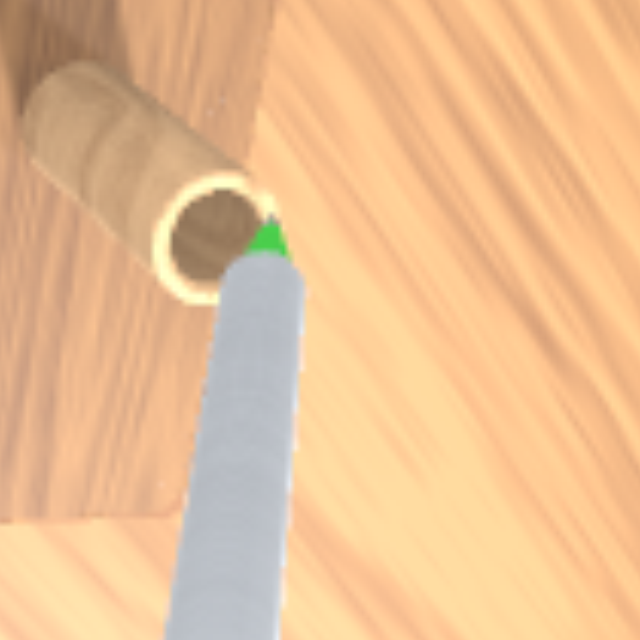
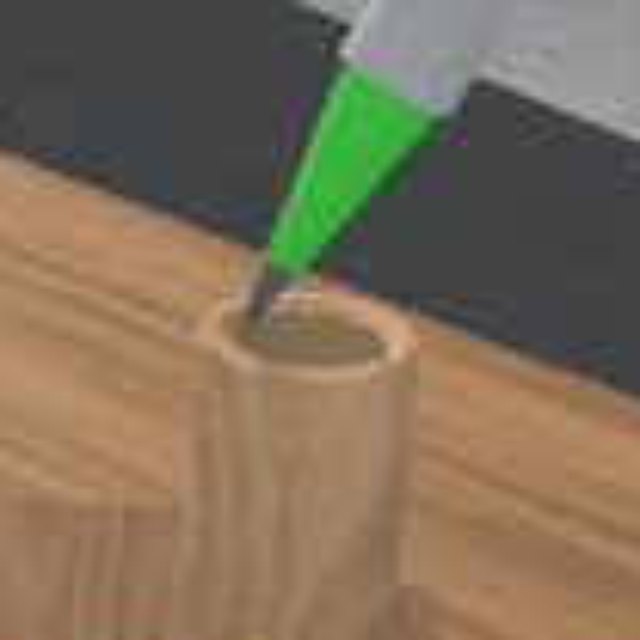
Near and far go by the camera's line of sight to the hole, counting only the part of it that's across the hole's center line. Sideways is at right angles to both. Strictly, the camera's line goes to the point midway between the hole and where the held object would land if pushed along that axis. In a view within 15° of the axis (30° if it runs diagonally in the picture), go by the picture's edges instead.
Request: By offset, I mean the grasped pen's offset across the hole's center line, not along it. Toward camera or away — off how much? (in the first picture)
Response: 2.3 mm away from the camera.
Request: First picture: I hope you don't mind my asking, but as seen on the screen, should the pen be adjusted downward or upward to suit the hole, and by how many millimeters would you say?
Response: Downward, 5.7 mm
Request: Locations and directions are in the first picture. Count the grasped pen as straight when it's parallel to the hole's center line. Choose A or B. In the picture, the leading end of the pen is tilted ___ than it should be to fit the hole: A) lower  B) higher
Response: B
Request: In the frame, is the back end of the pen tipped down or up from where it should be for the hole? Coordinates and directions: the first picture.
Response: down
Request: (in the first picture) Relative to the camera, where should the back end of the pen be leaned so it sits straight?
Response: Away from the camera
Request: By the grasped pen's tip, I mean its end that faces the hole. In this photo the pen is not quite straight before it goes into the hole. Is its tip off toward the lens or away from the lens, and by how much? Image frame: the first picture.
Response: Away from the lens, 21°
